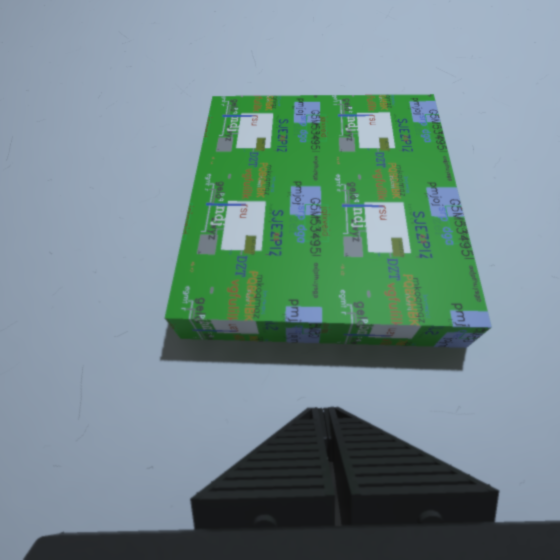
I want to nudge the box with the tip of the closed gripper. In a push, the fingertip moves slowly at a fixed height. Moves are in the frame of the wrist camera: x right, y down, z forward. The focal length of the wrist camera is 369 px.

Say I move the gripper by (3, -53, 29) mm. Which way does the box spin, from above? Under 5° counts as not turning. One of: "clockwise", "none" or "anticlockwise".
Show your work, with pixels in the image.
The push goes from (322, 418) to (321, 269).
In the image, it goes mostly up.
The center of mass is at (320, 203). Projected to the push's height, it's at (320, 211).
The push's line passes through the center of mass.
Pushing up, through the center of mass, slides it with almost no turn.
Answer: none

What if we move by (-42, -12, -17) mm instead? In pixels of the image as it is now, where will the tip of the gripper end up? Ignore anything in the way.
(190, 400)

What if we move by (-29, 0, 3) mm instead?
(241, 415)

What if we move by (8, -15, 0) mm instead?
(345, 374)

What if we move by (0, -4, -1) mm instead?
(323, 408)
